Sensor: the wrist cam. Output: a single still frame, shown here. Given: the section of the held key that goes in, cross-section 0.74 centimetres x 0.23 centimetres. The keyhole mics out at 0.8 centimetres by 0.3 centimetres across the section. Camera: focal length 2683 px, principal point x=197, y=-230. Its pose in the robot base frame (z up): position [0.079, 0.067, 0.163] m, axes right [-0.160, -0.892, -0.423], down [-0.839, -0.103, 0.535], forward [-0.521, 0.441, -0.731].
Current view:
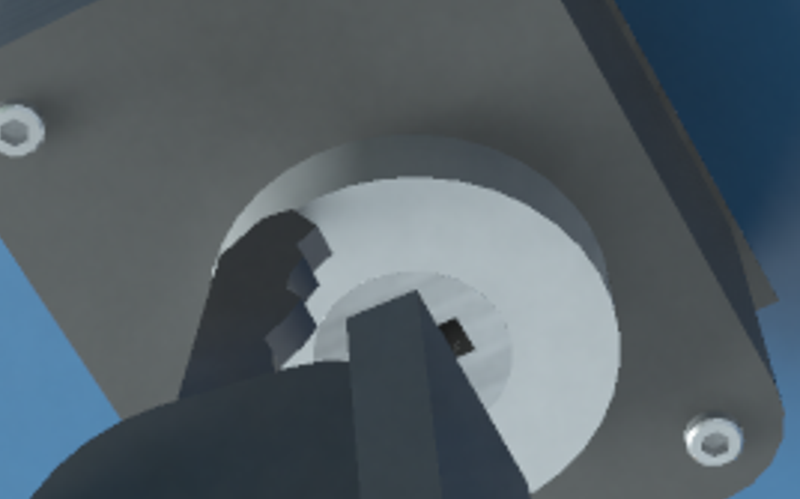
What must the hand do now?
Tilt the held key's tail end 9° to the right and 4° nearer to the camera, pivoting on its tip. Roll it 2° anticlockwise, as seen from its tail end. Move the held key 8 mm to the right and 11 mm further from the camera. Then guide it straight in.

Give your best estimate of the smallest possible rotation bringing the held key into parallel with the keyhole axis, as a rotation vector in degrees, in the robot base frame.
[9, 3, 0]

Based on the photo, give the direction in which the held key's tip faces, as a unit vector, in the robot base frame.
[-0.12, 0.27, -0.96]

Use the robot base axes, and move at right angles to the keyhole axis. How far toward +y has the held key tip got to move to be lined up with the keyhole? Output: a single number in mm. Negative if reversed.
-7
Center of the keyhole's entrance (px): x=412, y=356
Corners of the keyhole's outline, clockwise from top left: x=349, y=363, x=456, y=316, x=476, y=349, x=370, y=396
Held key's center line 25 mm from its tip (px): x=216, y=483
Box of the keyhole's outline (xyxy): [349, 316, 476, 396]
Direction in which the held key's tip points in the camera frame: [0.18, -0.44, 0.88]
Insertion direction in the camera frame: [0.03, -0.38, 0.93]
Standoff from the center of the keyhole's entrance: 0 mm
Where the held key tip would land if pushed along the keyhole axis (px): x=284, y=224
